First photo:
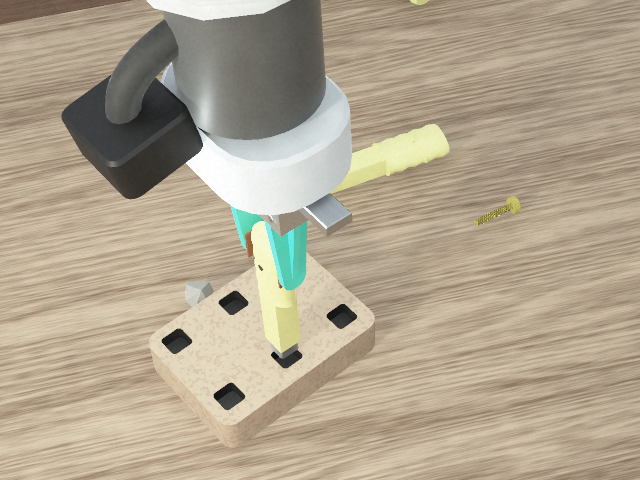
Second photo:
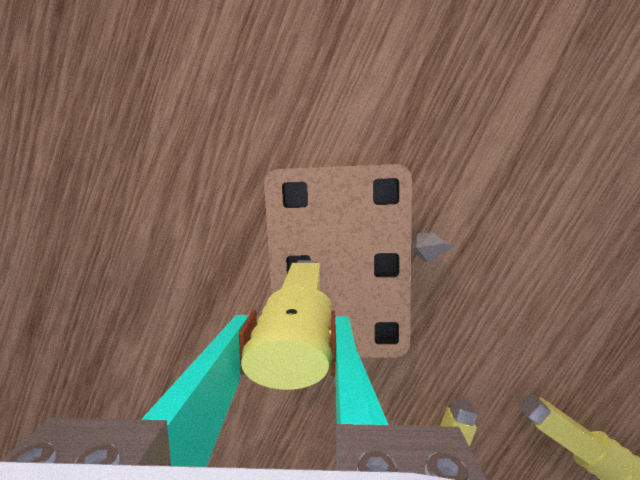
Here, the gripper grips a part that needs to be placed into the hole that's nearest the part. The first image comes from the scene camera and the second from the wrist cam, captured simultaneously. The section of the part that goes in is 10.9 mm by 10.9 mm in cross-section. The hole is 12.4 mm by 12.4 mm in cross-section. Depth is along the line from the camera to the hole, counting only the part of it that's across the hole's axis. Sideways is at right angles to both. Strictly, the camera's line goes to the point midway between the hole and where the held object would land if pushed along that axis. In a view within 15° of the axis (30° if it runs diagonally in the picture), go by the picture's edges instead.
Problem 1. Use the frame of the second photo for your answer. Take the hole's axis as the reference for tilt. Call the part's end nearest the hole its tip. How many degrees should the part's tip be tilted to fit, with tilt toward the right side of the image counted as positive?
1.6°
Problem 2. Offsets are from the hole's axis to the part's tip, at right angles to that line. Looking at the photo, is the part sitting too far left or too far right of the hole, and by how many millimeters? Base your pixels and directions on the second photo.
Too far right, 4.6 mm
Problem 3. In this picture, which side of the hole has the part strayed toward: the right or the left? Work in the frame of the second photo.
It has strayed toward the right.
